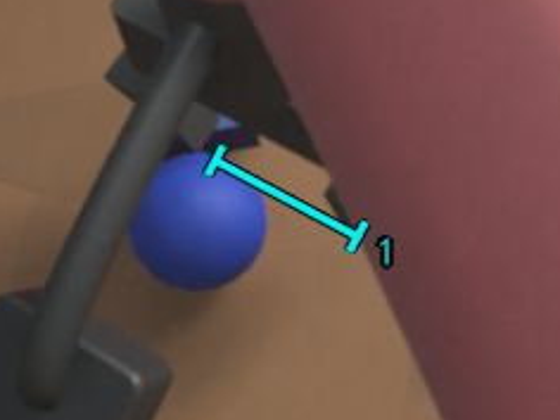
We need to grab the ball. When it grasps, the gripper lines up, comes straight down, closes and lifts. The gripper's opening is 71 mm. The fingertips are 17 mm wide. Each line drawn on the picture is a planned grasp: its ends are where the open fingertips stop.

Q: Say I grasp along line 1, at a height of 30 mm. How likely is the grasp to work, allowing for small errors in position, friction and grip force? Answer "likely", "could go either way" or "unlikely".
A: unlikely
